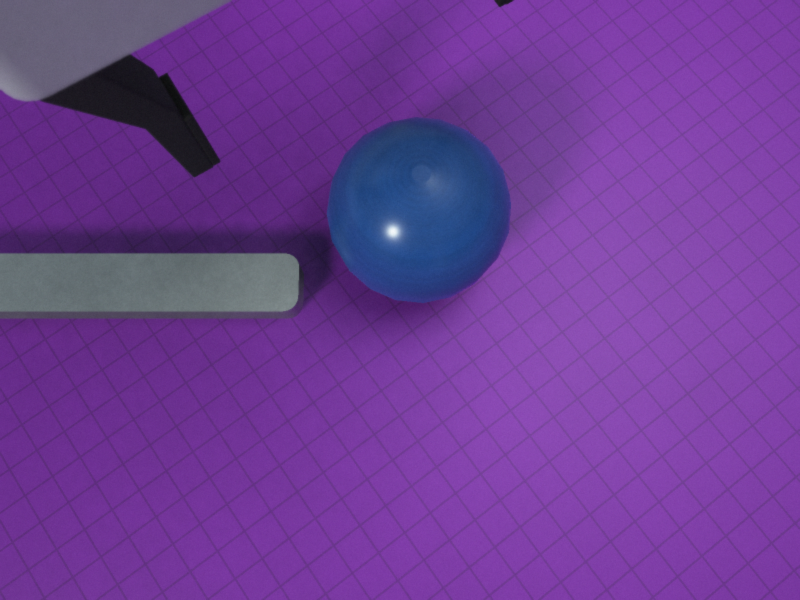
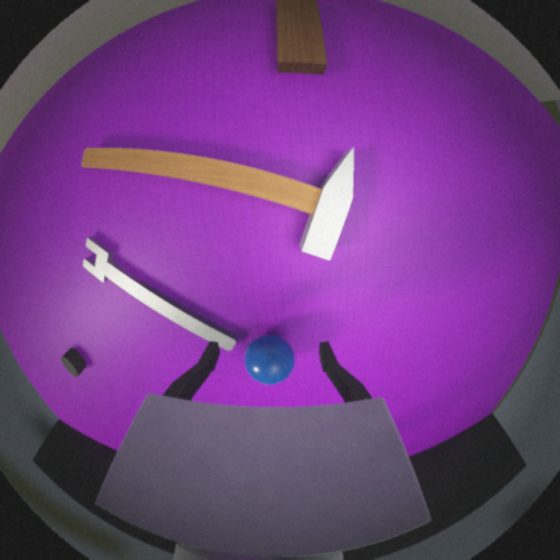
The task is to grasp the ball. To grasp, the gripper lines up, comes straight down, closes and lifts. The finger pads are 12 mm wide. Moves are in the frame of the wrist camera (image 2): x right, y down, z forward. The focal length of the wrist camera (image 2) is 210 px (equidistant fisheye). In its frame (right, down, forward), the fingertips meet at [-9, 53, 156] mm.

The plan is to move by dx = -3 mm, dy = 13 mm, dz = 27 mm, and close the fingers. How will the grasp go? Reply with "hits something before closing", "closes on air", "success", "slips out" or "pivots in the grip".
success
